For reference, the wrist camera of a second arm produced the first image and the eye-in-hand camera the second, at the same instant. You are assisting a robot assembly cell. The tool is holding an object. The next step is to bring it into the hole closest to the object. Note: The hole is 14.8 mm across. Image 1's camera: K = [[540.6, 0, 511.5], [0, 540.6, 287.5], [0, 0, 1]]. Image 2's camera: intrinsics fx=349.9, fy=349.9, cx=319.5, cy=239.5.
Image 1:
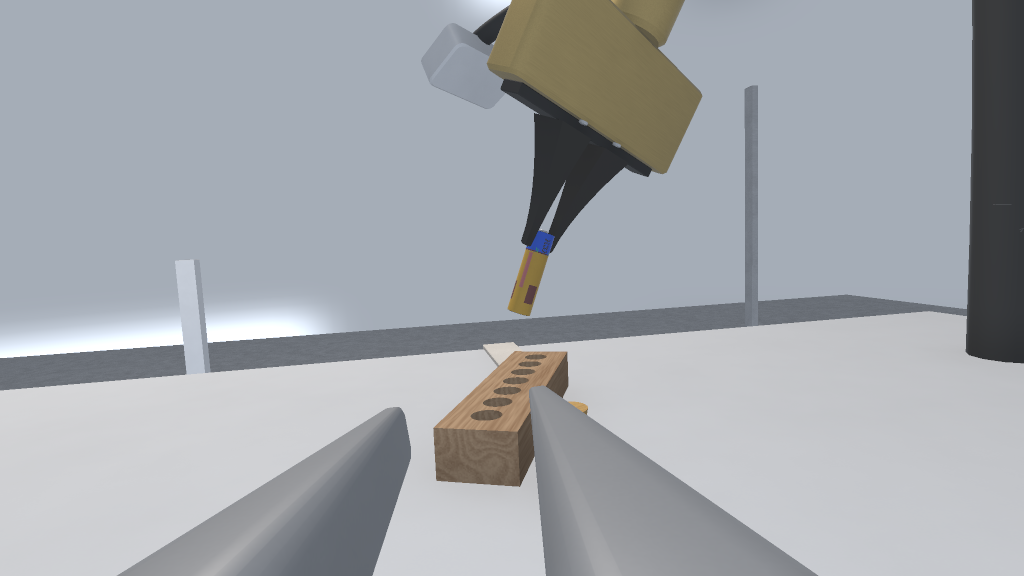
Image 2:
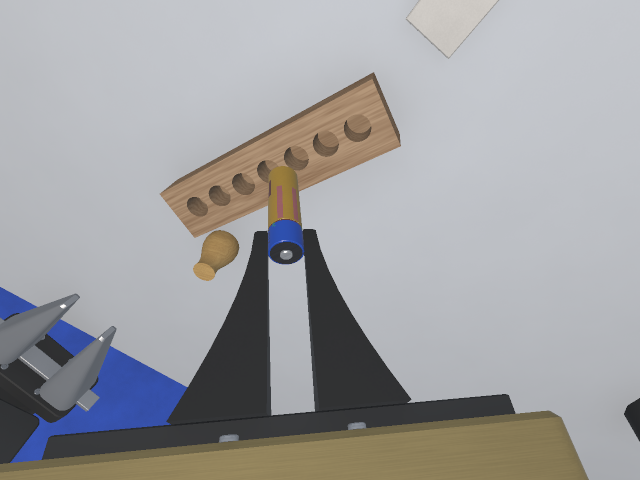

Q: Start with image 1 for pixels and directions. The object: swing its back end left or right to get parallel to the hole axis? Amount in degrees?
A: Left, 20°
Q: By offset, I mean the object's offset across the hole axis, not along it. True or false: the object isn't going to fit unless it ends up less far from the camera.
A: True
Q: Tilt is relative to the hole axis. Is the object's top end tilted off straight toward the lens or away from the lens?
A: Away from the lens, 3 degrees.
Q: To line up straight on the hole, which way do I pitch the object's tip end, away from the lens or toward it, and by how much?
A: Away from the lens, 3°
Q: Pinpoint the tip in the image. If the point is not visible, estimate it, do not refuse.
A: (518, 312)
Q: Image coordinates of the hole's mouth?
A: (523, 371)
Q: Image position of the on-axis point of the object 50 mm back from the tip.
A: (543, 232)
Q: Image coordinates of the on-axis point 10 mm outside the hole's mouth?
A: (522, 355)
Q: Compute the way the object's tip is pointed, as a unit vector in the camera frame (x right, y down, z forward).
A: [-0.29, 0.95, 0.05]
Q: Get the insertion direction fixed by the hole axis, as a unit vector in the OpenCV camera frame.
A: [0.04, 0.99, 0.10]
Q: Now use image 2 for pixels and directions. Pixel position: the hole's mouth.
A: (296, 158)
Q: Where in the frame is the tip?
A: (282, 177)
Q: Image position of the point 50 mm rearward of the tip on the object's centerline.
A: (286, 253)
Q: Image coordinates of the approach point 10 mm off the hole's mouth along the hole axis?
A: (292, 164)
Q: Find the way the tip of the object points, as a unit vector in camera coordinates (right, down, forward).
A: [-0.10, -0.72, 0.69]
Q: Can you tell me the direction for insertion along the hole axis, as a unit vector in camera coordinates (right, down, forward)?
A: [0.16, -0.54, 0.83]
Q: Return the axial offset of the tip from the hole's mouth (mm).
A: 35.5 mm
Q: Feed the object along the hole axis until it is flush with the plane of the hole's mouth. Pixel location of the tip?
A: (298, 153)
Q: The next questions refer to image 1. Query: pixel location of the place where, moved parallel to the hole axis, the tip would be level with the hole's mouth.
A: (520, 370)
